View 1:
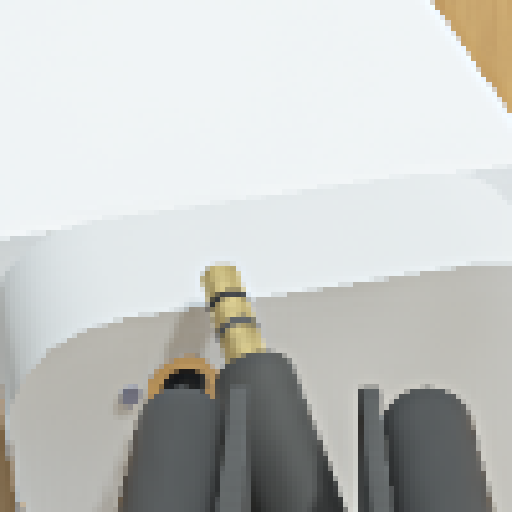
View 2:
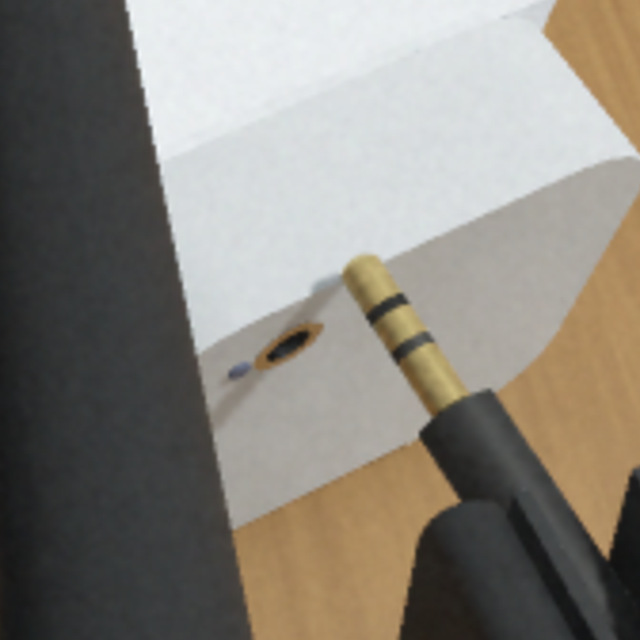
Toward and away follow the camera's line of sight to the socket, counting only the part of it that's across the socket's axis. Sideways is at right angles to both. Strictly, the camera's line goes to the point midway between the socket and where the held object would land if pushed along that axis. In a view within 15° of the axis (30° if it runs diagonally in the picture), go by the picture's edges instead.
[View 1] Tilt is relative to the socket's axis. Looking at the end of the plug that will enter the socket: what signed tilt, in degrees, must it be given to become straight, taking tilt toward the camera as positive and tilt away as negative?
-3°
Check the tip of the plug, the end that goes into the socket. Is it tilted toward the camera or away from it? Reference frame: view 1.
Toward the camera
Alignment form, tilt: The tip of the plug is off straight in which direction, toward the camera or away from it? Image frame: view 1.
The tip is off straight by 3° toward the camera.
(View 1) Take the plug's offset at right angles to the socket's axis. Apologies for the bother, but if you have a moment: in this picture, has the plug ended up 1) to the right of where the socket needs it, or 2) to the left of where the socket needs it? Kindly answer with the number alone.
1
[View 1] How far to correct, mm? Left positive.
6 mm
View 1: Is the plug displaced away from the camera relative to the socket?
No
